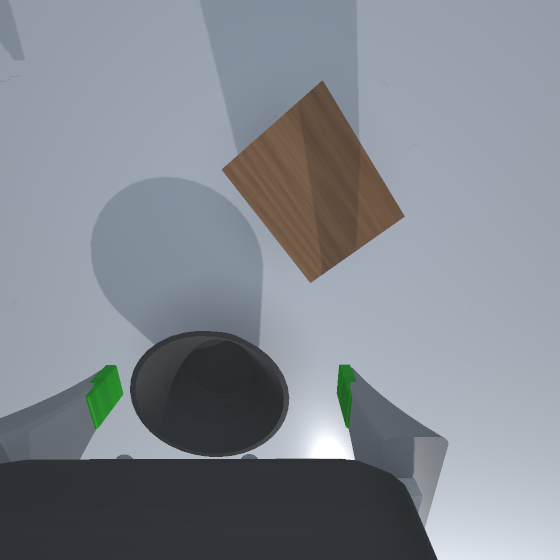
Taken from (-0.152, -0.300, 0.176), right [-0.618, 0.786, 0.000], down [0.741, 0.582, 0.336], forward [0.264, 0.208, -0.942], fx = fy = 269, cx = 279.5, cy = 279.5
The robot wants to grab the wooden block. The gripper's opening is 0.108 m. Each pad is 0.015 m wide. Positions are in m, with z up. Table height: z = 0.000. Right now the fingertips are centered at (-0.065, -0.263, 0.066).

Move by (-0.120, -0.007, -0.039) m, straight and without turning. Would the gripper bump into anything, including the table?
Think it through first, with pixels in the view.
Path of the gripper's tip: (229, 379) to (363, 169)
Height above the table: 0.066 m to 0.028 m
After 0.108 m, a finger hits the wooden block at (222, 169).
Answer: Yes.

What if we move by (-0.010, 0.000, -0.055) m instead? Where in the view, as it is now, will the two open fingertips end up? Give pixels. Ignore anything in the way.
(172, 315) and (331, 314)

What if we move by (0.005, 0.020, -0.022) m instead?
(168, 376) and (349, 375)
